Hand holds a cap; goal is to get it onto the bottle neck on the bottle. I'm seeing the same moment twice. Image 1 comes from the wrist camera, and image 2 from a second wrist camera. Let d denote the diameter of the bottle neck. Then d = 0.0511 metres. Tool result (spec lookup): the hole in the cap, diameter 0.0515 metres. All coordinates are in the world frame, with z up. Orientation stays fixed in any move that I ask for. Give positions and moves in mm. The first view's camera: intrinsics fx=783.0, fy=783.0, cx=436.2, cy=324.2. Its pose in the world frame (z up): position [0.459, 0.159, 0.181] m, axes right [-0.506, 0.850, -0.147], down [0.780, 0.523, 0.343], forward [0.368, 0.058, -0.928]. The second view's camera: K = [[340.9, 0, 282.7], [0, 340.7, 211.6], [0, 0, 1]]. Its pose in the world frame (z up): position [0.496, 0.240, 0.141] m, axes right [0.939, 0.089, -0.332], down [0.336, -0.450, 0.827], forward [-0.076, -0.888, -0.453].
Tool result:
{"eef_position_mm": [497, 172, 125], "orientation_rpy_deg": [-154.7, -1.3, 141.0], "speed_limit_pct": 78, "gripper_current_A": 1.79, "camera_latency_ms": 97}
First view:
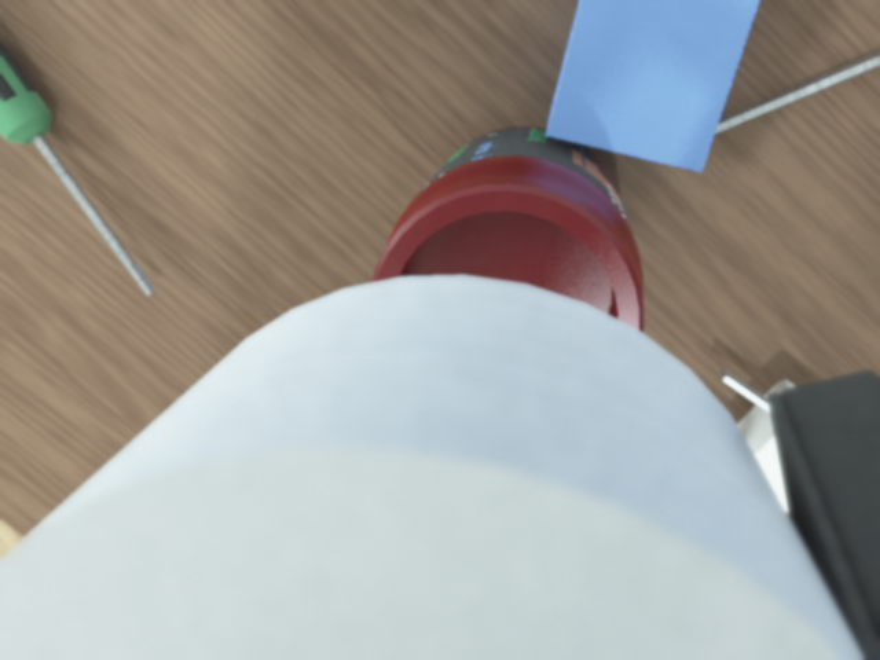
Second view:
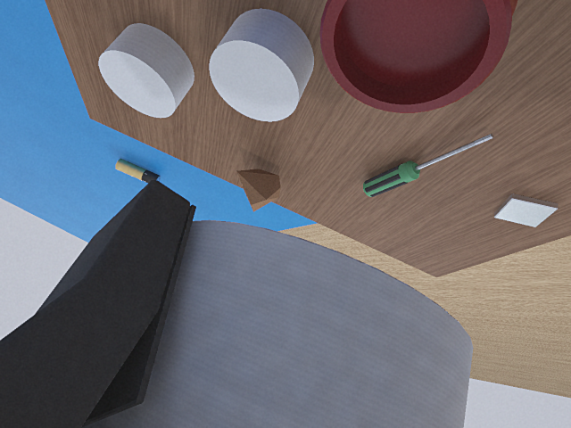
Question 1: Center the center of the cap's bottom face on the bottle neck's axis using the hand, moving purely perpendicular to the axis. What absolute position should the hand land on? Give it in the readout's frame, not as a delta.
[502, 174, 125]
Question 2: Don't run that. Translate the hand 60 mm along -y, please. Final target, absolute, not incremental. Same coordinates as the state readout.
[497, 112, 125]
